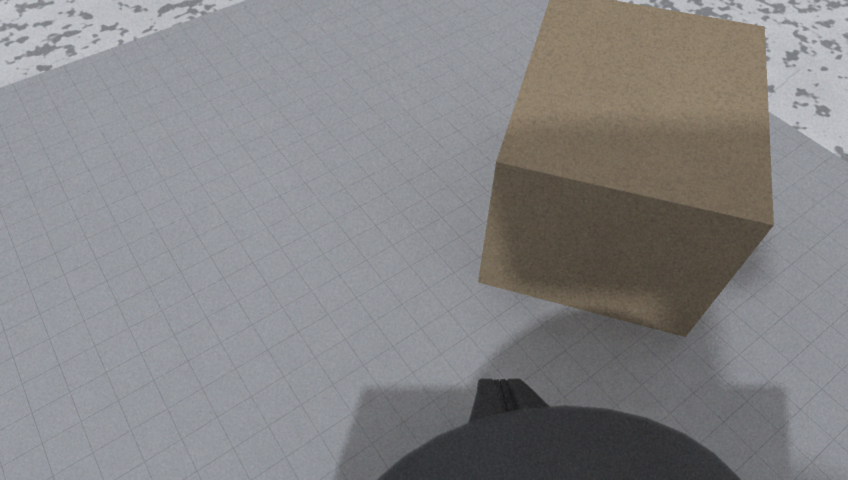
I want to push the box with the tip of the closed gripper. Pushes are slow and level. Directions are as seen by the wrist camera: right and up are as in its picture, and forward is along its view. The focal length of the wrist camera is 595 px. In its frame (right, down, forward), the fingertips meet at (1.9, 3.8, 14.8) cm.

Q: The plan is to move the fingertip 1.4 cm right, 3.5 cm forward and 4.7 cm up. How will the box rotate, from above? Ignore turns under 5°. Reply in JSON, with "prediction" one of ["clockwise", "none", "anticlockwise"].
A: {"prediction": "clockwise"}
